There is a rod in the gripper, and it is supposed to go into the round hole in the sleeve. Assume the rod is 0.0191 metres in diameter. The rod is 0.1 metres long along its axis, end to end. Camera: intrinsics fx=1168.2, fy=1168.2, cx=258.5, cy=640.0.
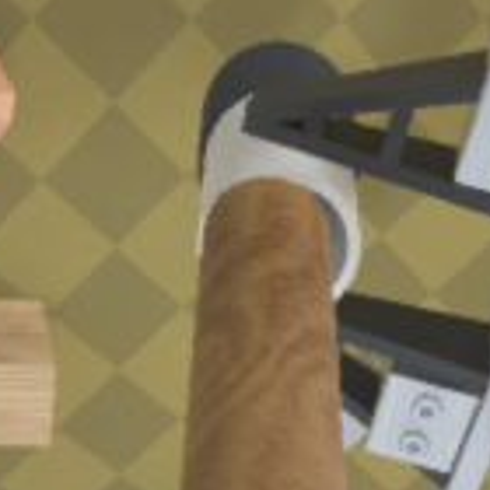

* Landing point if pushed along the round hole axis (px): (266, 195)
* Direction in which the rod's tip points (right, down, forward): [0.01, -0.72, 0.69]

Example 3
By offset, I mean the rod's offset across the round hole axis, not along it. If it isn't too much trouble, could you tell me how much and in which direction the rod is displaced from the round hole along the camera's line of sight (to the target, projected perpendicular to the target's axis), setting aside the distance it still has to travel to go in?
9.1 mm toward the camera
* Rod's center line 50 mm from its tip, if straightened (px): (264, 428)
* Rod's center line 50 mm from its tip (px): (264, 428)
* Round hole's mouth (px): (279, 249)
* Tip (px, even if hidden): (265, 231)
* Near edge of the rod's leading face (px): (265, 183)
